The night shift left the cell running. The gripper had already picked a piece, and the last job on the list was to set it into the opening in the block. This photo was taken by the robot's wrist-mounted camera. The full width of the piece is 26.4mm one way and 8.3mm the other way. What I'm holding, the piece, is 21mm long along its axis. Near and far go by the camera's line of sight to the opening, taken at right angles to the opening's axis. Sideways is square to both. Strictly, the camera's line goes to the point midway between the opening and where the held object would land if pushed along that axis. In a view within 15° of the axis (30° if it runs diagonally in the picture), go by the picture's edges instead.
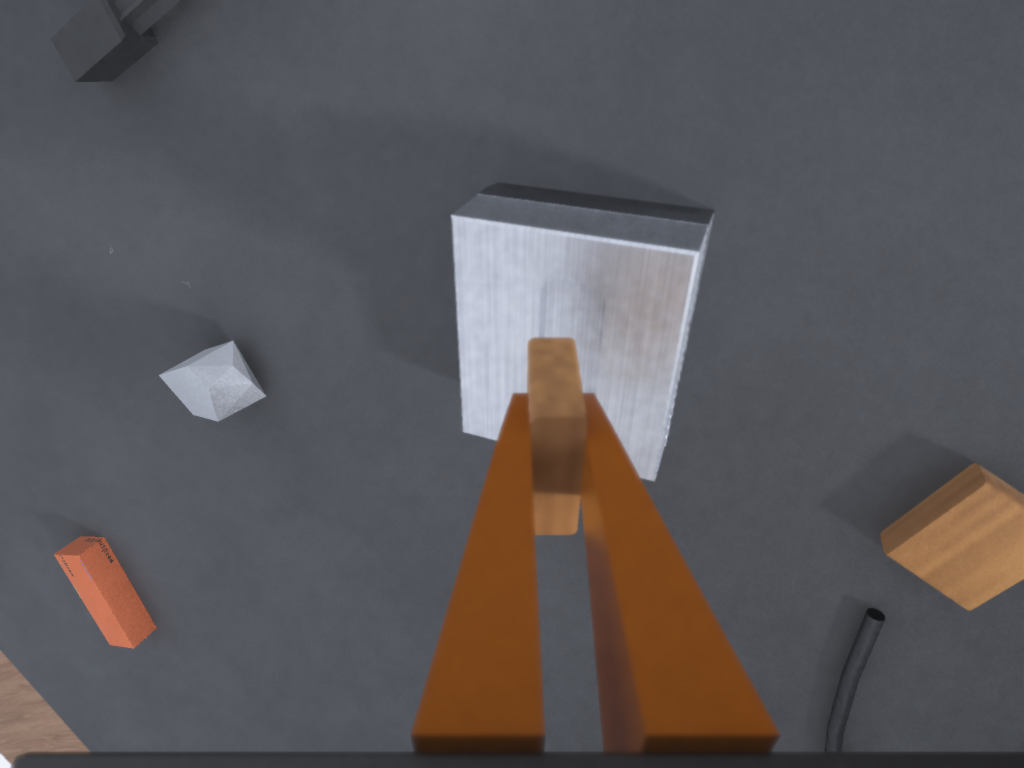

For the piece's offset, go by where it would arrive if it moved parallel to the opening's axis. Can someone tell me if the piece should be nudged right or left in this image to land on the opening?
It should be nudged left.
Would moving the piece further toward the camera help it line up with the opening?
No
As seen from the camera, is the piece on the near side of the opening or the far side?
near
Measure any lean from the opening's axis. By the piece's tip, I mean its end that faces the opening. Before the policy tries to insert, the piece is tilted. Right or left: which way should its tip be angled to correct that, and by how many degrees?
Right, 20 degrees
